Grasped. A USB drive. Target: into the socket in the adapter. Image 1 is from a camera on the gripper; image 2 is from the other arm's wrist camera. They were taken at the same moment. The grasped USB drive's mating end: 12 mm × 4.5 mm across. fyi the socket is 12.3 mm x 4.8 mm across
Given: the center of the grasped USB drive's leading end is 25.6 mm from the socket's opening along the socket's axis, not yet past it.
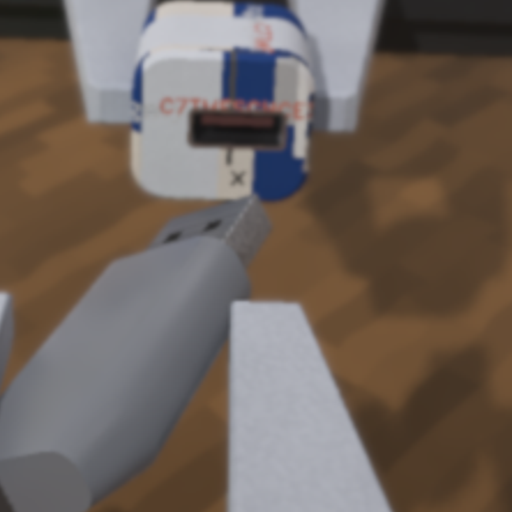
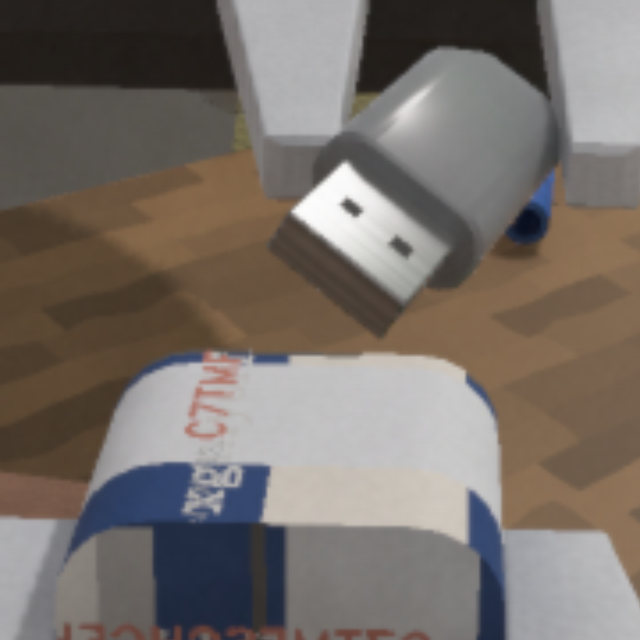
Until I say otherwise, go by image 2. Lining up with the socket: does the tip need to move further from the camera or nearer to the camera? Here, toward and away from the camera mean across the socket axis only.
Further

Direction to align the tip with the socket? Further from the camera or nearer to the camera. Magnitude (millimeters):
Further, 2.2 mm

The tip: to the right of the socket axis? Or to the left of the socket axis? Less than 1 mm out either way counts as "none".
Right

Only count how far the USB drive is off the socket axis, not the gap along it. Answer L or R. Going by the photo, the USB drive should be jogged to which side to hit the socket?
L

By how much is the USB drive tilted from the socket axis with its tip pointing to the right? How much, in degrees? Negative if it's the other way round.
-21

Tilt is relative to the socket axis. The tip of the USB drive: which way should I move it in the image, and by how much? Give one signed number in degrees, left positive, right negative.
-21°

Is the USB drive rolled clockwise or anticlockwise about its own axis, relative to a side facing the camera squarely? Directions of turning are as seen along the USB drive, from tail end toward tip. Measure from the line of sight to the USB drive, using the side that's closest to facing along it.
Clockwise

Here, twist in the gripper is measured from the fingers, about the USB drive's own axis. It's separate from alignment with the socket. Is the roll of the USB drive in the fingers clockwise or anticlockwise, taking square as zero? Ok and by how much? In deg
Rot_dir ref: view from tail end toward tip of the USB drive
Anticlockwise, 30°

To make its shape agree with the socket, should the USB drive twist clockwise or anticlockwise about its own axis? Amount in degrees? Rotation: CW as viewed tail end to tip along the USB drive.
Clockwise, 30°

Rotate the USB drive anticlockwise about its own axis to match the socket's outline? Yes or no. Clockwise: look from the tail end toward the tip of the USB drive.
No

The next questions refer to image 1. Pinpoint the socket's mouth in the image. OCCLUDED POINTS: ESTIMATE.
[237, 129]

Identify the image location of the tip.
[221, 222]

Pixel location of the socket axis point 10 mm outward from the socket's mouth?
[237, 167]

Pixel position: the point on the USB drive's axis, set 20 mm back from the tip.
[144, 329]

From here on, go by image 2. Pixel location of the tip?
[334, 276]

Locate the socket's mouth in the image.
[276, 492]

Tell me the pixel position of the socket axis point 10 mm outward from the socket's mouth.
[290, 406]

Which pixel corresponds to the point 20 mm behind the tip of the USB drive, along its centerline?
[427, 177]

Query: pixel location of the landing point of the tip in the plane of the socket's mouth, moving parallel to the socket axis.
[307, 467]

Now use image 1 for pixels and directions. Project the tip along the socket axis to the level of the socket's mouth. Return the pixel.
[222, 115]
